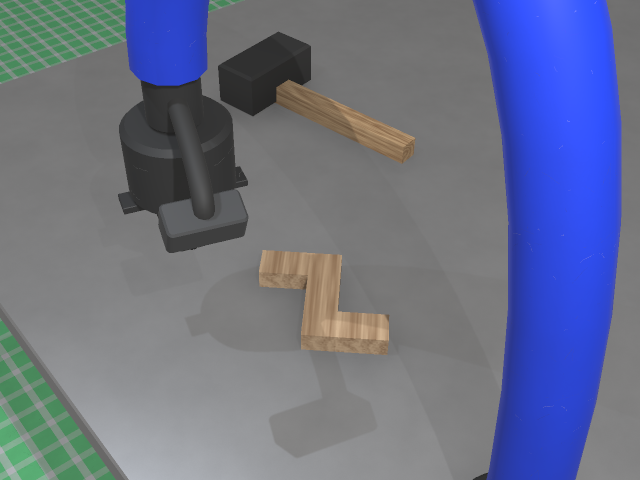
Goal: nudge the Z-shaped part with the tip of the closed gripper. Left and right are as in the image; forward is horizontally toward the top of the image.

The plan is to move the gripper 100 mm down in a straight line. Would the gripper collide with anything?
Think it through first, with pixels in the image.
Path of the gripper's tip: (189, 240) to (199, 325)
Height above the table: 90 mm to -10 mm
After 91 mm, a finger hits the table at (200, 327).
Answer: Yes.
